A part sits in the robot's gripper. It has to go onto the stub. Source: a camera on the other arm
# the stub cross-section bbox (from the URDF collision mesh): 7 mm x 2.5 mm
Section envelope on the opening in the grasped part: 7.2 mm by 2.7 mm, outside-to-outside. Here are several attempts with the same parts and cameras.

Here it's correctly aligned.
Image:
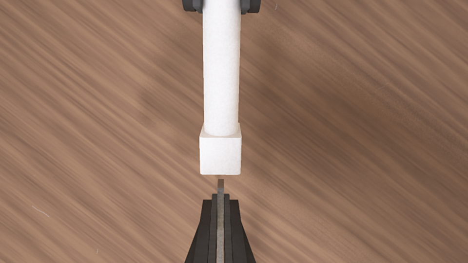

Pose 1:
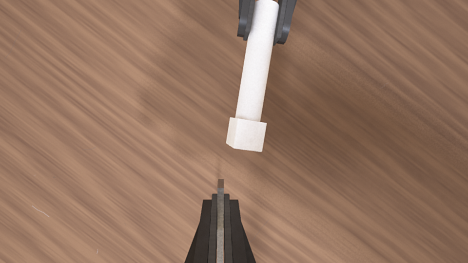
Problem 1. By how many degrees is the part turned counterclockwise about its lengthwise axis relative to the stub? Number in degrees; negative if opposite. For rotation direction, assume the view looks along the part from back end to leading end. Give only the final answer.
10
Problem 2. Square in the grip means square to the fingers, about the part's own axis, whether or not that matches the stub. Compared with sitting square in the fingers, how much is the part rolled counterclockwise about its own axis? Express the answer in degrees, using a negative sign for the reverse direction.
10
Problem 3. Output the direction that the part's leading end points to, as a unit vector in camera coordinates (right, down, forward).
[-0.16, 0.99, 0.06]

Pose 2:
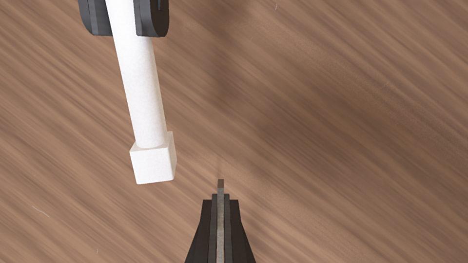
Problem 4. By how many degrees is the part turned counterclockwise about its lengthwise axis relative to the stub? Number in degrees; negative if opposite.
6
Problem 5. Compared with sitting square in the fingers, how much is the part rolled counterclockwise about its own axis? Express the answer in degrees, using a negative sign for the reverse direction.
17
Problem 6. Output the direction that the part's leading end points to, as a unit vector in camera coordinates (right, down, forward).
[0.07, 0.93, 0.35]

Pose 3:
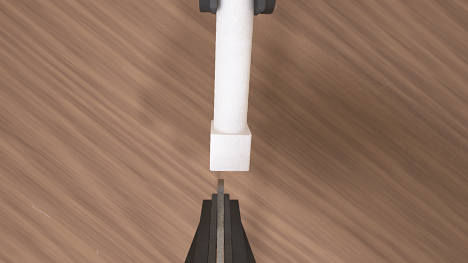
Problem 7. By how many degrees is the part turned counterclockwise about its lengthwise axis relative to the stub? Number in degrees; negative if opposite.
2
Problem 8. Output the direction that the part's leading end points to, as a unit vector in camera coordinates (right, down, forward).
[-0.05, 0.95, 0.31]

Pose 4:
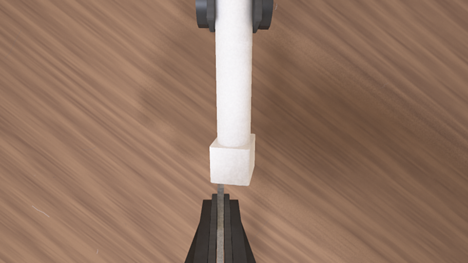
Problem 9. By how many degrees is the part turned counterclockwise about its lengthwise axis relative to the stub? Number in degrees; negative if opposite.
-12
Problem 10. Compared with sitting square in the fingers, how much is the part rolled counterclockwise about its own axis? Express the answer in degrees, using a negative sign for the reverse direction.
-12
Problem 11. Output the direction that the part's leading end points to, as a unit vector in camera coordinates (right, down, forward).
[0.00, 0.96, 0.29]

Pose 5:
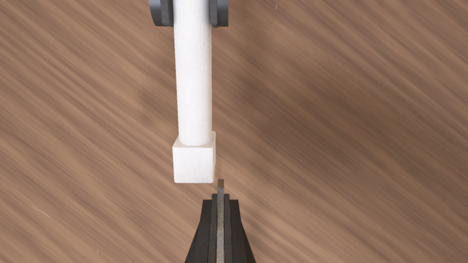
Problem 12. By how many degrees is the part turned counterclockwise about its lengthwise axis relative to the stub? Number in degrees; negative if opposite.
0
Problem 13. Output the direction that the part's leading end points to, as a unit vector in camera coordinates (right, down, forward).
[-0.02, 0.95, 0.32]

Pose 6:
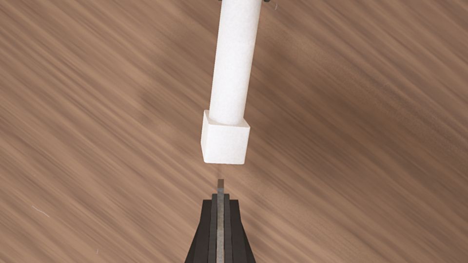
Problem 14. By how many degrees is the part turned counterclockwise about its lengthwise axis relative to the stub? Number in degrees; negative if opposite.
9
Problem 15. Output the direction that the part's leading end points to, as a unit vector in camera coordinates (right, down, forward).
[-0.14, 0.94, 0.32]
